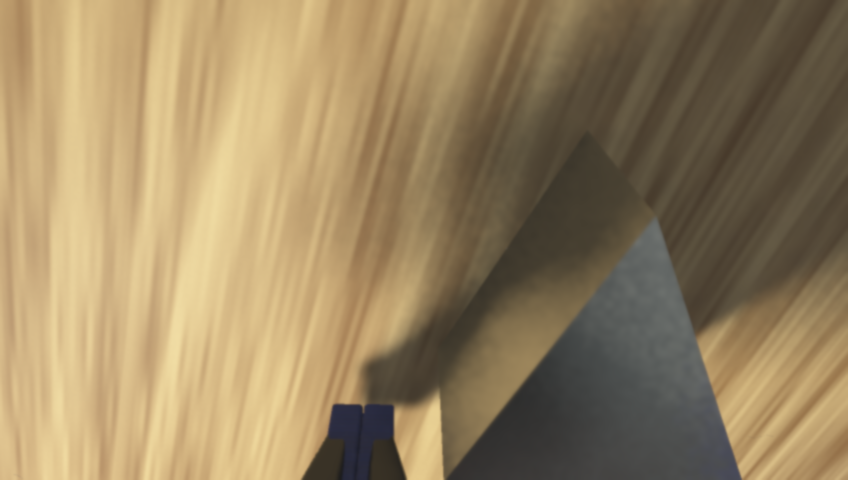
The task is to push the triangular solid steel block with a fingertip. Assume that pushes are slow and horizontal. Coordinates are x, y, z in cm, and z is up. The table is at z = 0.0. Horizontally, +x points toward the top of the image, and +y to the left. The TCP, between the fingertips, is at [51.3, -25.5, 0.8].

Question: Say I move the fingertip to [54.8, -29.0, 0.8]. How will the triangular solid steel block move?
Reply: It slides, and turns clockwise by about 45° (seen from above).
